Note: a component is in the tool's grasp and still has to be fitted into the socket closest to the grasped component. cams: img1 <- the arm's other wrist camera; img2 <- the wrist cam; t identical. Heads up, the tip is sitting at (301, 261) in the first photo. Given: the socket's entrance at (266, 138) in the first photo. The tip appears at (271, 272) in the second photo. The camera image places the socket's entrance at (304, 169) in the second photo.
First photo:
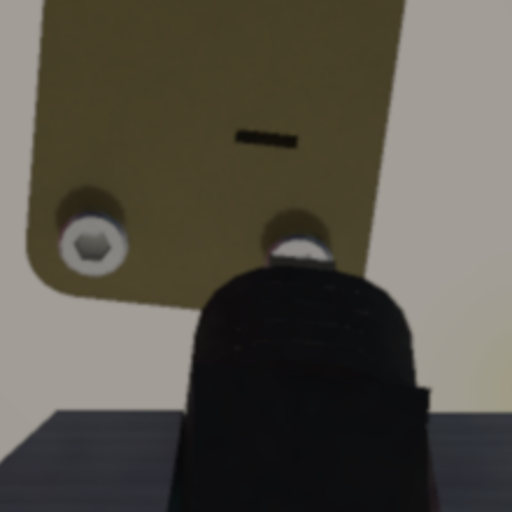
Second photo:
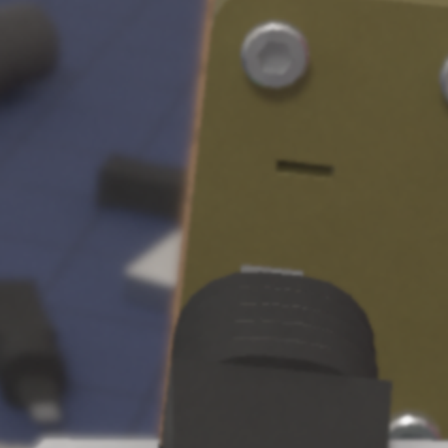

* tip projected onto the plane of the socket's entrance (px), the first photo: (300, 143)
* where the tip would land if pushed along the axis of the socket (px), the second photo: (273, 164)
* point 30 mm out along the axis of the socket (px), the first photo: (261, 304)
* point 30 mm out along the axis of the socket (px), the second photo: (309, 322)
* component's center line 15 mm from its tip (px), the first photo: (301, 366)
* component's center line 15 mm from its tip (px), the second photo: (271, 365)
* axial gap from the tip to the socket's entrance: 0.022 m
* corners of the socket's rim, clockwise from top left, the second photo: (277, 160), (334, 166), (332, 178), (275, 172)
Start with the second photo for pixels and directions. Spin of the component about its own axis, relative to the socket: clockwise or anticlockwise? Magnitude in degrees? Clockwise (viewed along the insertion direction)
1 deg anticlockwise
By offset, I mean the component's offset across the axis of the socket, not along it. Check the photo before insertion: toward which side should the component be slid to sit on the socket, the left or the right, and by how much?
The right, 3 mm
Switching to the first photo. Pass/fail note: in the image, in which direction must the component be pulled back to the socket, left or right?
Left
